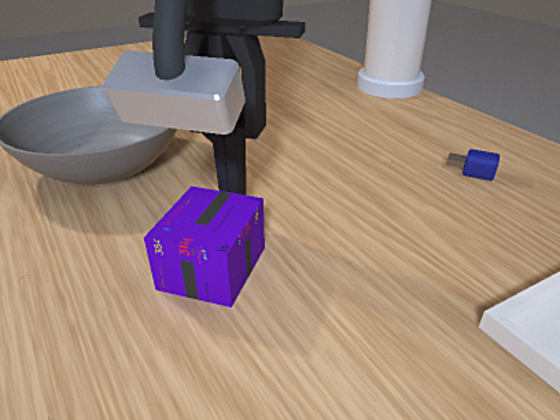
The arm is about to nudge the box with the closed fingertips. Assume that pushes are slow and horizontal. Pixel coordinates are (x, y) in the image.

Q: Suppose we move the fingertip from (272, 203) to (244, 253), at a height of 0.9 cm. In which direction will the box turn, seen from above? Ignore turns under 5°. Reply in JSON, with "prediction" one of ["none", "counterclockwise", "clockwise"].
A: {"prediction": "clockwise"}
